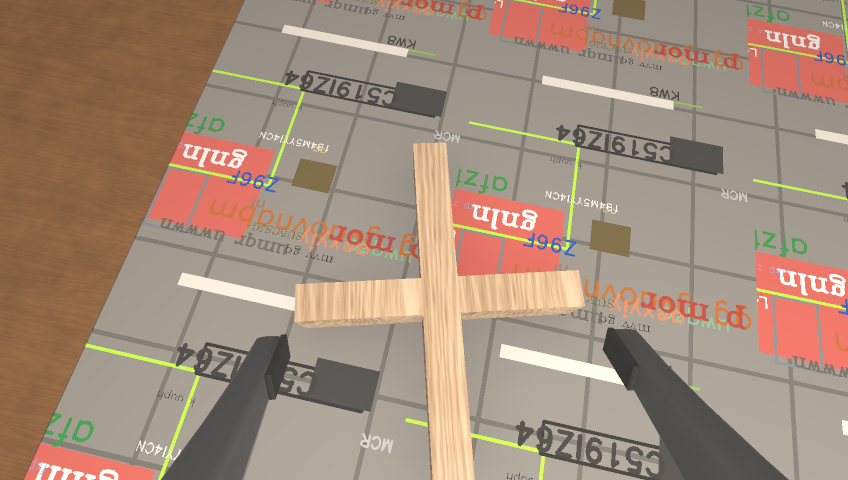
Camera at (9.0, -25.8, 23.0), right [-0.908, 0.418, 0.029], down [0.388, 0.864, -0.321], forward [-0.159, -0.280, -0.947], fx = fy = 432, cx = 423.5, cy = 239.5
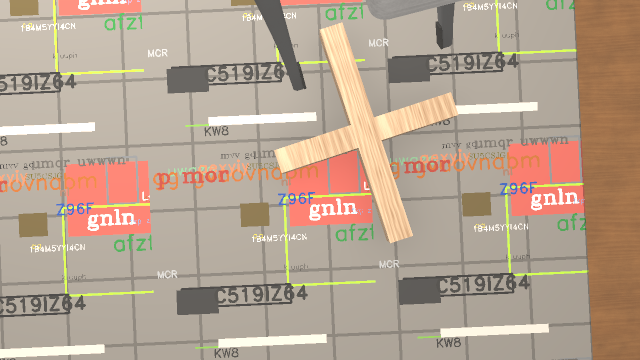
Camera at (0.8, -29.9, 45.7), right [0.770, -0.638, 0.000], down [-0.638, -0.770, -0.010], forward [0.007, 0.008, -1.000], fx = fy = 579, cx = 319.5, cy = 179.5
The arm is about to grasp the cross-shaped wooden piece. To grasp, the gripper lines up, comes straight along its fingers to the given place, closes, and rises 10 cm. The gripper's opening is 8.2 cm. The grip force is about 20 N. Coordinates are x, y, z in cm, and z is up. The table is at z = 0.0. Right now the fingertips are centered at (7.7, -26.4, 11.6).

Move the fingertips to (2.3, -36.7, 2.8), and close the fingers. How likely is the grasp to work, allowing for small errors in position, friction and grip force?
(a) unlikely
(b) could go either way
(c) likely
b

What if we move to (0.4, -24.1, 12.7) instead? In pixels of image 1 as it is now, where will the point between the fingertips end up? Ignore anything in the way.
(757, 299)

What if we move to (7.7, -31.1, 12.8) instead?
(376, 173)

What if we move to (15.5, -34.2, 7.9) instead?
(153, 242)

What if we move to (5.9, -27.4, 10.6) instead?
(485, 288)
